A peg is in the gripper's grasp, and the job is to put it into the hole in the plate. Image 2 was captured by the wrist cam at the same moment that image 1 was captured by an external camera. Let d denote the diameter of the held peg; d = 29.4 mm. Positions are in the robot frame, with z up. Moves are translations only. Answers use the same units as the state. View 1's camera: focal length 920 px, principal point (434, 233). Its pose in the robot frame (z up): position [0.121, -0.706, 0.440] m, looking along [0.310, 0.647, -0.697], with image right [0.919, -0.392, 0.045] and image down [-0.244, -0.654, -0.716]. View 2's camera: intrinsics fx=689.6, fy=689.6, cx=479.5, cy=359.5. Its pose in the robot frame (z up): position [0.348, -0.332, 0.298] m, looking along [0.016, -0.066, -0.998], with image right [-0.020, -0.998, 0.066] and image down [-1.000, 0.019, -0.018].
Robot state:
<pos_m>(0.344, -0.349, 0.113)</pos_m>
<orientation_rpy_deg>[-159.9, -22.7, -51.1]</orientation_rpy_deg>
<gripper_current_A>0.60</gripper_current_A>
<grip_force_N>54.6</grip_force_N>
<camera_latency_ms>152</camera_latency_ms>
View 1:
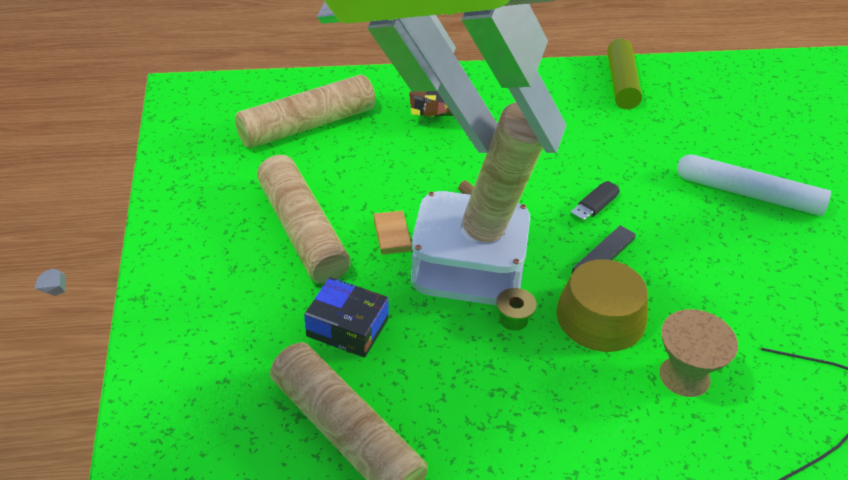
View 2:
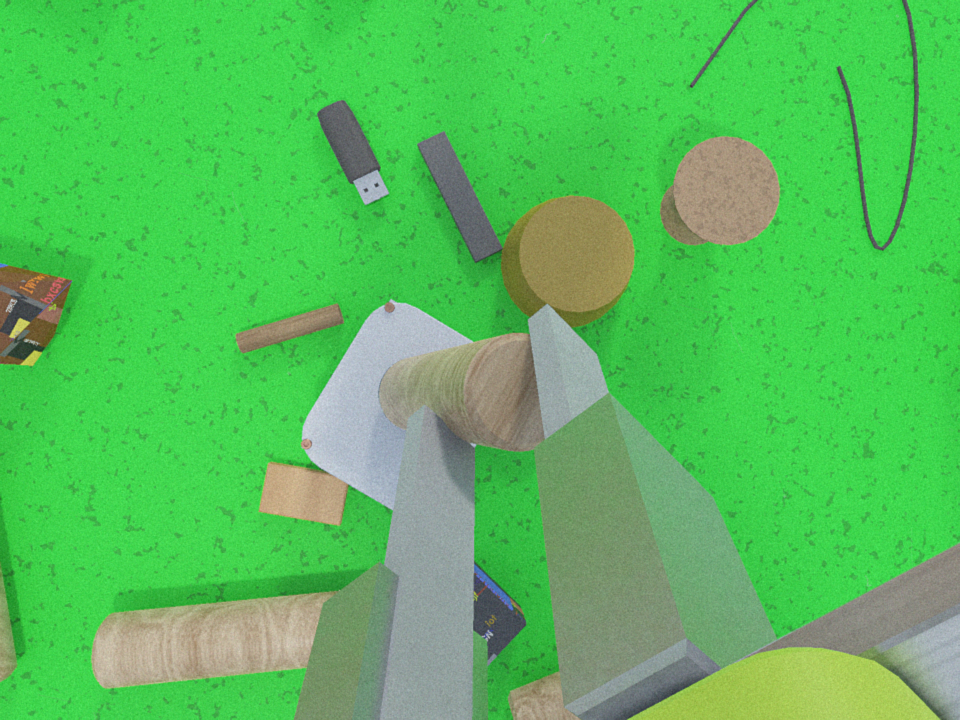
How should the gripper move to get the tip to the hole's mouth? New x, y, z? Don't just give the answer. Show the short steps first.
Now at (0.344, -0.349, 0.113)
Move by (0.000, 0.000, -0.004)
x: 0.344 + 0.000 = 0.344
y: -0.349 + 0.000 = -0.349
z: 0.113 - 0.004 = 0.109
=> (0.344, -0.349, 0.109)

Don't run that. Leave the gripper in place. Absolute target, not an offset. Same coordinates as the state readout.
(0.344, -0.349, 0.113)
